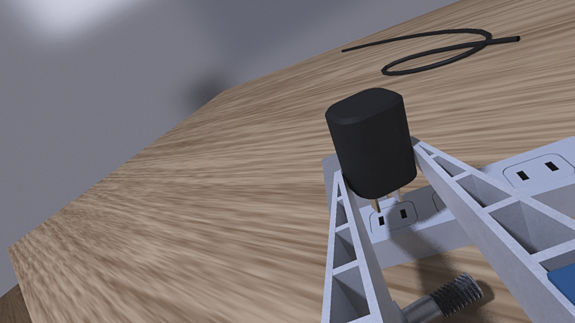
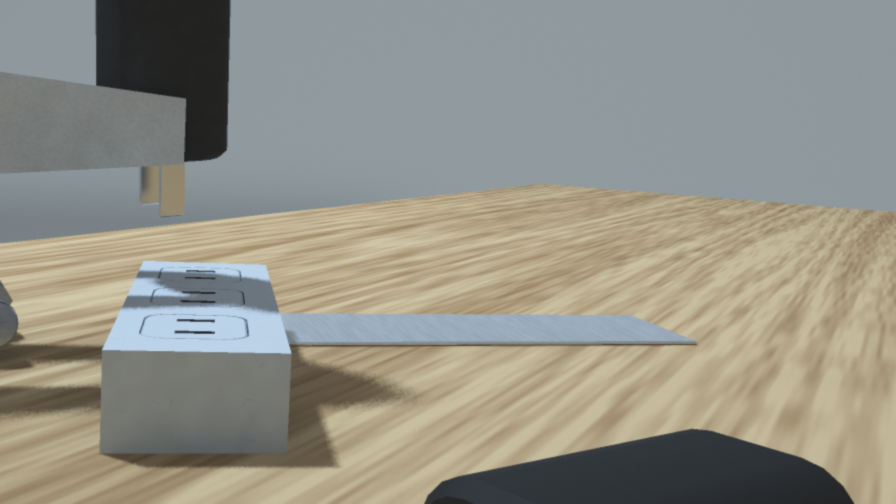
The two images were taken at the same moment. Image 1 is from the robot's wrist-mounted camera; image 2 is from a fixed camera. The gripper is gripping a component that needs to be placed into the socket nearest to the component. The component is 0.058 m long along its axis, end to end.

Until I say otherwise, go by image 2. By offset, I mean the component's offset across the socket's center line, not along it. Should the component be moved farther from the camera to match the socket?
Yes

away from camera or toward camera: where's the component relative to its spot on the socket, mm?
toward camera, 1.8 mm

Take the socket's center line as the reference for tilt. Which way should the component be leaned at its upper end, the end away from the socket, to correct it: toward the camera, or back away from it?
Back away from it

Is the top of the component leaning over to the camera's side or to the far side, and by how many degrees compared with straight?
To the camera's side, 10 degrees.

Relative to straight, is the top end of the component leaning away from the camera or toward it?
It leans 10 degrees toward the camera.

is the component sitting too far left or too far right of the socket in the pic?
too far left

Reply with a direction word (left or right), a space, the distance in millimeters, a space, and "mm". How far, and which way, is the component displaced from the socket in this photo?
left 10.4 mm
